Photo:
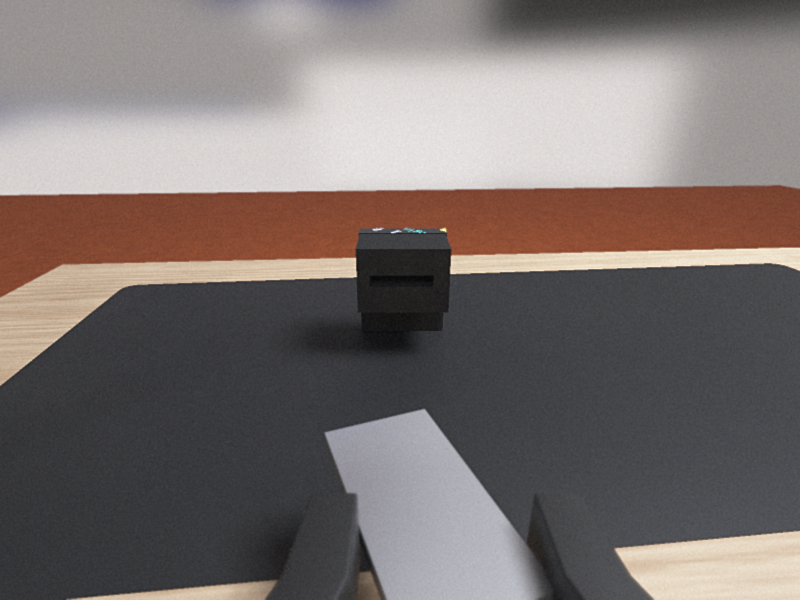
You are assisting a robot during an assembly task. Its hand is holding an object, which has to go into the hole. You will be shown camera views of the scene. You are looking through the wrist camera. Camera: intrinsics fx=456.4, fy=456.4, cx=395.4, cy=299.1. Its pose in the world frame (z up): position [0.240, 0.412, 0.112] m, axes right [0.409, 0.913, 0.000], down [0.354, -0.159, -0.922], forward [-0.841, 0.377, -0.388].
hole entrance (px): (401, 281)
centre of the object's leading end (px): (376, 427)
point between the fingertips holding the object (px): (443, 528)
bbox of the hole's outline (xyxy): [369, 275, 433, 286]
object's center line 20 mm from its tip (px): (403, 476)
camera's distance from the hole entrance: 20.9 cm
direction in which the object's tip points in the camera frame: [-0.36, -0.34, 0.87]
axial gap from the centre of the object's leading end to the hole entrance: 94.7 mm
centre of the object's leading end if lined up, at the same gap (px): (405, 405)
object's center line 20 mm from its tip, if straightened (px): (373, 482)
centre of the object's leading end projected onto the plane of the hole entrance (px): (384, 295)
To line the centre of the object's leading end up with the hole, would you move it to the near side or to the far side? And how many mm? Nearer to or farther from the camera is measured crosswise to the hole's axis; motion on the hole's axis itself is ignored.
7.2 mm to the near side
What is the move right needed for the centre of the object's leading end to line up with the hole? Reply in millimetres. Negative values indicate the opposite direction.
+7.7
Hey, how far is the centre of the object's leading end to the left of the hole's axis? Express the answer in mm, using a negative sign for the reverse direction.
+7.7
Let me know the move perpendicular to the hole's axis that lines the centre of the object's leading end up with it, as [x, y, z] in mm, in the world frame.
[3.2, 7.2, 7.1]
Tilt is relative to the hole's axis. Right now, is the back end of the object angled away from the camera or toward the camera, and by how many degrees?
Toward the camera, 2 degrees
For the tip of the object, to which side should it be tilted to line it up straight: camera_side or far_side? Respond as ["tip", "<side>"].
["tip", "camera_side"]
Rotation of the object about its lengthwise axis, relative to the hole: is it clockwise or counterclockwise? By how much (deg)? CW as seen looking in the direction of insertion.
0°
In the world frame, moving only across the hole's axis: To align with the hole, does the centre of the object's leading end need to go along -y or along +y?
+y
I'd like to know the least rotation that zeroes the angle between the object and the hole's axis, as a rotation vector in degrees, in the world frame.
[1, 1, -21]
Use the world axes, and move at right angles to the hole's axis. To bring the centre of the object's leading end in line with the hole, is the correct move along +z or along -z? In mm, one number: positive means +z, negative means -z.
+7.1
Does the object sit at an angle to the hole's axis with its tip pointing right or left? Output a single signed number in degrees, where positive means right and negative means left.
-21
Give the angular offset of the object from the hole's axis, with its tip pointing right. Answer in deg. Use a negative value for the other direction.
-21
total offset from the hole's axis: 10.6 mm
